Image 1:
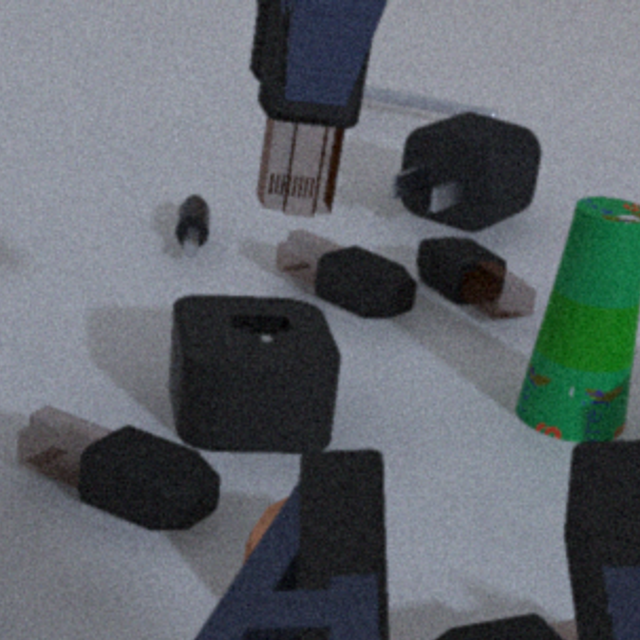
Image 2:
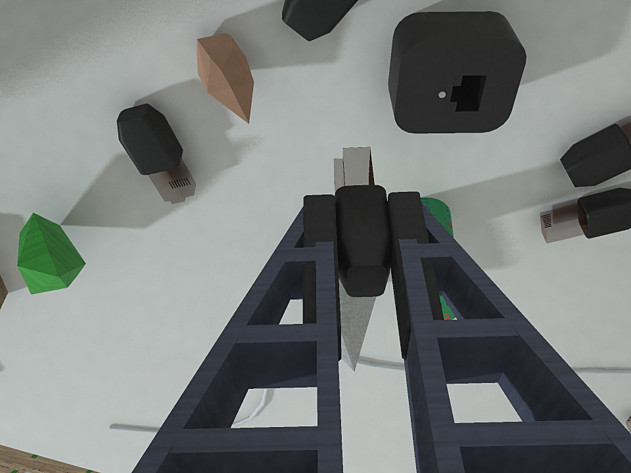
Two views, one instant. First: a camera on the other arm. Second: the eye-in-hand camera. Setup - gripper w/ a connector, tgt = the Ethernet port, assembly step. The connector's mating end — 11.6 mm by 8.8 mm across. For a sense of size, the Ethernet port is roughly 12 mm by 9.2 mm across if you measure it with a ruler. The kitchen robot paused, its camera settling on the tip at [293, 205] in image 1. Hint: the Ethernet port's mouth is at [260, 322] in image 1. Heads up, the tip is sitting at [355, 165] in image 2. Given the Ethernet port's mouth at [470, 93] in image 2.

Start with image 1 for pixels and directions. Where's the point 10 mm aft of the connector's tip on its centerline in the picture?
[302, 146]
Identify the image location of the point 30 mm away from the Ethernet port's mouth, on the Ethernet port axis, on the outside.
[273, 174]
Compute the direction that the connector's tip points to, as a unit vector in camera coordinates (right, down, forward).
[-0.17, 0.84, 0.52]
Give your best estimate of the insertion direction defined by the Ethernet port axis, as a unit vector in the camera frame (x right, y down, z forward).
[-0.12, 0.84, 0.52]
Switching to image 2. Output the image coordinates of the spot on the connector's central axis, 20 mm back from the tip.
[361, 224]
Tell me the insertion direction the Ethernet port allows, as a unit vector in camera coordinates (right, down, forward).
[-0.01, -0.72, 0.70]
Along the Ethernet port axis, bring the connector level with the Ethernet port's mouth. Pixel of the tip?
[347, 88]
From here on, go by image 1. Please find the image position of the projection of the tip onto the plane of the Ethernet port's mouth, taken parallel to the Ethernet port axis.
[273, 403]
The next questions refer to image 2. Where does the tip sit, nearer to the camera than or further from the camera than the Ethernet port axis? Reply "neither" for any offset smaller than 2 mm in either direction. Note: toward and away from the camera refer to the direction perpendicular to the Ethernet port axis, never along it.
nearer
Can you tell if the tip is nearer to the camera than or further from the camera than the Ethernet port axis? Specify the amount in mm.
14 mm nearer
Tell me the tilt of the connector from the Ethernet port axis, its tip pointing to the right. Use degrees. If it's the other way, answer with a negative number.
1
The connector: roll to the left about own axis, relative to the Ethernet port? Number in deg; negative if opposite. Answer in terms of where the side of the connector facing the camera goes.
2
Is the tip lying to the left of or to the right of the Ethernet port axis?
left
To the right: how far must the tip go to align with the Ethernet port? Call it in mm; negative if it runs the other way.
34
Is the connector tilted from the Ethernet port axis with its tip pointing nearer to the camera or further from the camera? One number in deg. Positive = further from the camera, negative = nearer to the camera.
-3
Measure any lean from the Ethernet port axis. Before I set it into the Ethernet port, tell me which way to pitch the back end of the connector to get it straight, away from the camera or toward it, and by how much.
Toward the camera by 3°
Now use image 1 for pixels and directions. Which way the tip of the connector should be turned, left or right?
It should be turned to the right.
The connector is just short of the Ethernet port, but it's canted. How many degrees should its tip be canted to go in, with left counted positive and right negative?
-3°
